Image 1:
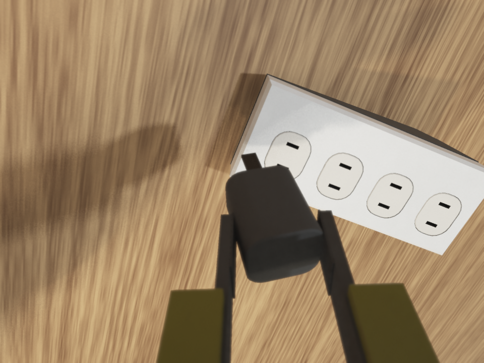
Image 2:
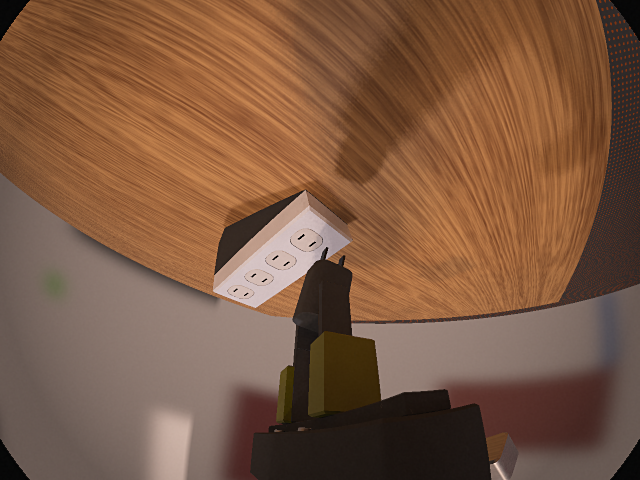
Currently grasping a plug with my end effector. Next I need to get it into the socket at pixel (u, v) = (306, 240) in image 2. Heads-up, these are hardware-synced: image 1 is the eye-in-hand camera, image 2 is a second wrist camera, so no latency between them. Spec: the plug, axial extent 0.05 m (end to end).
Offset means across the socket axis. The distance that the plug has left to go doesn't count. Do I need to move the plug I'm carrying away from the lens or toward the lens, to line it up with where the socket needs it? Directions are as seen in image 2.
I need to move it away from the lens.
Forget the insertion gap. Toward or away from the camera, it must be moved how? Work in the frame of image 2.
Away from the camera
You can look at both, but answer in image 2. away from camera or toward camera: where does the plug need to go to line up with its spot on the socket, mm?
away from camera, 13.1 mm
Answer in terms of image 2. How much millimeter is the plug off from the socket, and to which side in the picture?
16.8 mm to the right
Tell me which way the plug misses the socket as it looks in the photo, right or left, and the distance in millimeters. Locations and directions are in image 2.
Right, 16.8 millimeters
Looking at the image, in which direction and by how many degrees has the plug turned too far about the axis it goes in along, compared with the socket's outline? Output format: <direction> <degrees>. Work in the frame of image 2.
counterclockwise 25
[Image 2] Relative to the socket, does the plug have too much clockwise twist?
No.
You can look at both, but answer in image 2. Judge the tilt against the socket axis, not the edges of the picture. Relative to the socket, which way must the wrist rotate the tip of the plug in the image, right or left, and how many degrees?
Left, 24 degrees
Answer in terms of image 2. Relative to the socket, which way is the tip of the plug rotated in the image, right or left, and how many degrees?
Right, 24 degrees
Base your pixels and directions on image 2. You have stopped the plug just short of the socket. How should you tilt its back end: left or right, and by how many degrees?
Right, 24°
